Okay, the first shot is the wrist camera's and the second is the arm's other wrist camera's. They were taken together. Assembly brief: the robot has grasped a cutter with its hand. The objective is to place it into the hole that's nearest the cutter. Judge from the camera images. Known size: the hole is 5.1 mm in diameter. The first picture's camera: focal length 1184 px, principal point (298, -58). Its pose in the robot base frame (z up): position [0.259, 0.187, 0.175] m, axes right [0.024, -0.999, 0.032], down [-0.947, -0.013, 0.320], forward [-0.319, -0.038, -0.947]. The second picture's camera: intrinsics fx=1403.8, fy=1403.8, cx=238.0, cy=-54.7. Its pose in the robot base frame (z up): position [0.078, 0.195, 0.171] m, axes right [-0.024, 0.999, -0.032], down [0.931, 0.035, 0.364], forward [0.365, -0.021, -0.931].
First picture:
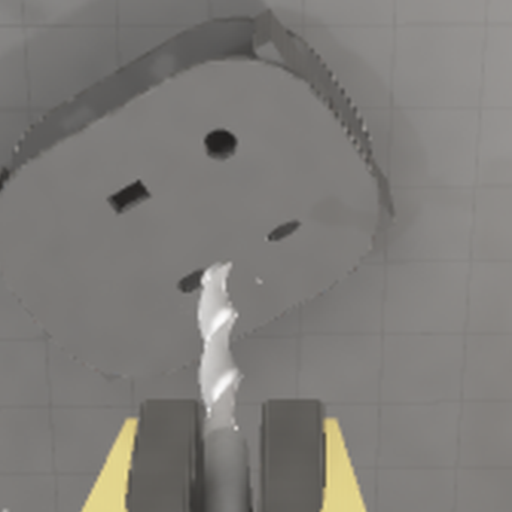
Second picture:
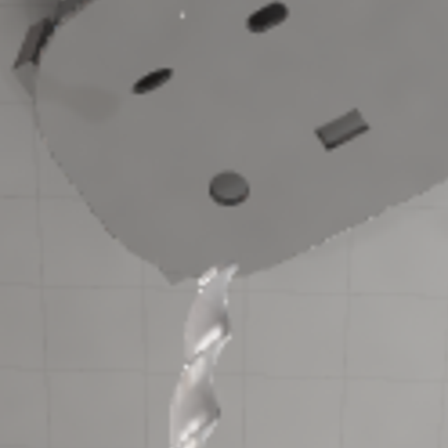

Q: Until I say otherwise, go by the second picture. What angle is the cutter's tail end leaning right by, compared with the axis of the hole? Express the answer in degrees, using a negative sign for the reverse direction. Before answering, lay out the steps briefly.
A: Leading end at (218, 274)
20 mm back along its center line: (196, 402)
If it were straight, that would be at (209, 395)
The difference has a component of 11.9 px left
At about 10.45 px/mm, that's 11.9 / 10.45 = 1.1 mm
Its tail end leans asin(1.1 / 20) = 3° that way, so its leading end points right
Answer: -3

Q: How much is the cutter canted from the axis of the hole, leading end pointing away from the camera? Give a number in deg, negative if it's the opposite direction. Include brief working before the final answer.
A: If it were straight, the cutter would be seen about 35° from end-on
It's seen about 37° from end-on
Its tail end leans 37 - 35 = 2° away from the camera, so its leading end points towards the camera
Answer: -2

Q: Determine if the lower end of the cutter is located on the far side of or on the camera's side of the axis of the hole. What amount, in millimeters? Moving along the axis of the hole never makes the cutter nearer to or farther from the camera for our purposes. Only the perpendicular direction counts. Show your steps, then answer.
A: The second picture: leading end at (218, 274), hole at (229, 189)
The first picture: leading end at (216, 272), hole at (220, 144)
Let g be the gap along the axis, d the offset away from the second picture's camera, and s the offset to the right in the second picture
s ≈ -0.5 mm
In the second picture it looks 9.2 mm out along the axis: 0.52 g + 0.85 d = 9.2
In the first picture it looks 16.6 mm out along the axis: 0.48 g - 0.88 d + 0.01 s = 16.6
Solving: g = 25.7 mm, d = -4.9 mm
Answer: Camera's side, 4.9 mm

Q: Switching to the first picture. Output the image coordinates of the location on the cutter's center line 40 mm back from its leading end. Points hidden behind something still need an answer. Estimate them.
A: (226, 492)

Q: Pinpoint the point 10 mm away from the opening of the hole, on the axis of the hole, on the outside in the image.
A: (218, 178)

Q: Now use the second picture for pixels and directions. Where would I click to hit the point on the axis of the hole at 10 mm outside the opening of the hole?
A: (225, 232)

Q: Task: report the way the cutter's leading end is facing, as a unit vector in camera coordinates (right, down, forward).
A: [0.09, -0.40, 0.91]

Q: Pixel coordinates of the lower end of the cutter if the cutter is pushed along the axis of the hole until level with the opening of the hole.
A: (227, 155)

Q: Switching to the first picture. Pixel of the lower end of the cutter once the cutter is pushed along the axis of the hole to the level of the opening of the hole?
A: (221, 173)

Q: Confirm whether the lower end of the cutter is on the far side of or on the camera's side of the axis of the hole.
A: Far side

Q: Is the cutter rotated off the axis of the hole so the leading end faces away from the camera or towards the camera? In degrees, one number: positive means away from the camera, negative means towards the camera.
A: 3

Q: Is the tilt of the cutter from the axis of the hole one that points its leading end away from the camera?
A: Yes
